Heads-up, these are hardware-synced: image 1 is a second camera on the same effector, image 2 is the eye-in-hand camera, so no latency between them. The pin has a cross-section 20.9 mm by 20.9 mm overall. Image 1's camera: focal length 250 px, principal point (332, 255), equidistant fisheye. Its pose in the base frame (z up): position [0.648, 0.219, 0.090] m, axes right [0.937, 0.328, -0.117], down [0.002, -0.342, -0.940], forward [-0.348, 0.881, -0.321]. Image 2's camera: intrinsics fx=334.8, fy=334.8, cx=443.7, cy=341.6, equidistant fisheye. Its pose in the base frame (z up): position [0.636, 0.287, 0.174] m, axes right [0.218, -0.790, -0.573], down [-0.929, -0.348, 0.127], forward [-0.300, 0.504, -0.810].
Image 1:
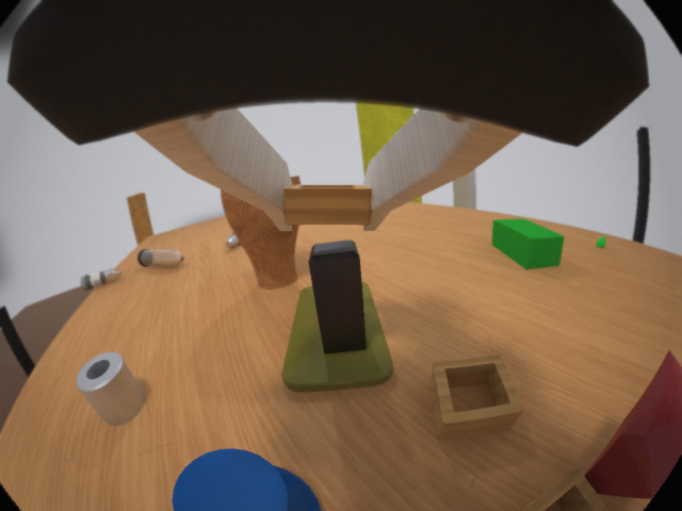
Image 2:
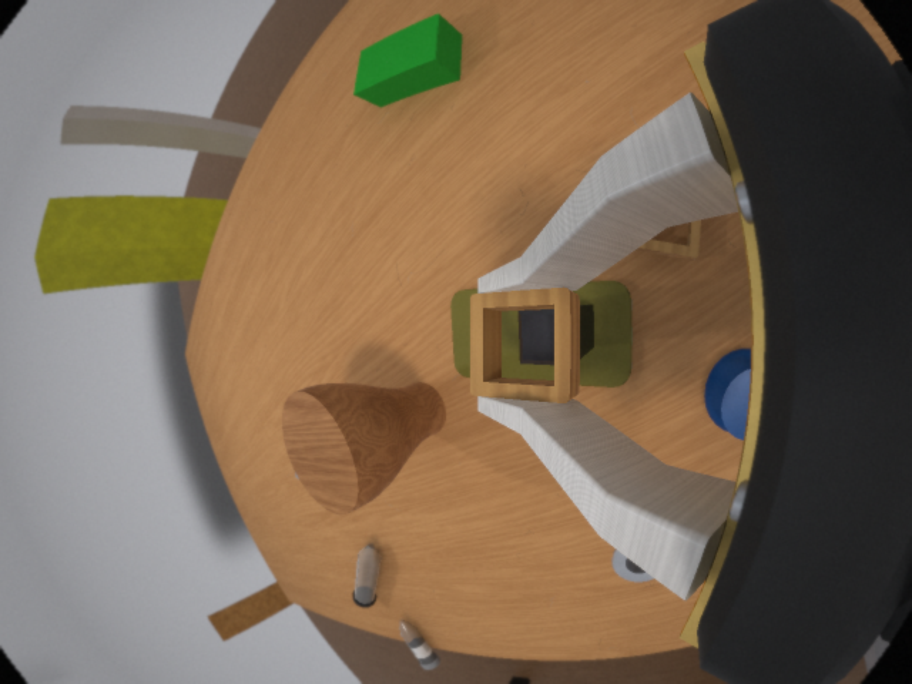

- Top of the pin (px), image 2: (543, 337)
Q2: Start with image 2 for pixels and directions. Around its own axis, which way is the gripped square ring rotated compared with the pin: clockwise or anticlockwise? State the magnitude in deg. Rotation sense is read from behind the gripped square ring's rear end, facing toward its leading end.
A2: Anticlockwise, 1°
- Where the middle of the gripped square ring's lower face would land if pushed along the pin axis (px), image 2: (545, 339)
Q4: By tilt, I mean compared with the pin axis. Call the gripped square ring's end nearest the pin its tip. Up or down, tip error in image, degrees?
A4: Down 7°
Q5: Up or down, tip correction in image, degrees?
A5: Up 7°
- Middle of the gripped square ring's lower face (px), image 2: (532, 344)
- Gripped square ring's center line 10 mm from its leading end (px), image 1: (327, 193)
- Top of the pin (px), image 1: (333, 247)
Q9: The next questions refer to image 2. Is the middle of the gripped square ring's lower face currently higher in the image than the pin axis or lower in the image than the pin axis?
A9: Lower
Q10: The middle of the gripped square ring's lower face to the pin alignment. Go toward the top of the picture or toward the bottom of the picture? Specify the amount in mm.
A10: Up, 1 mm
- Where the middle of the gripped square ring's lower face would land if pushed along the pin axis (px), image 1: (331, 247)
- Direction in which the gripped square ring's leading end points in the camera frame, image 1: [0.00, 0.95, 0.32]
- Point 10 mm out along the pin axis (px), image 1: (330, 224)
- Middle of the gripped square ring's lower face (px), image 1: (327, 217)
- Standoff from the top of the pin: 14 mm
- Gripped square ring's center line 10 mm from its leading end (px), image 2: (521, 345)
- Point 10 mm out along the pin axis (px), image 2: (534, 341)
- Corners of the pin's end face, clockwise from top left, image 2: (520, 314), (564, 313), (565, 361), (522, 359)
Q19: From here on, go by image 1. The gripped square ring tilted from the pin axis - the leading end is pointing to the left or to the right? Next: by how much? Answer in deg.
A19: Left, 7°
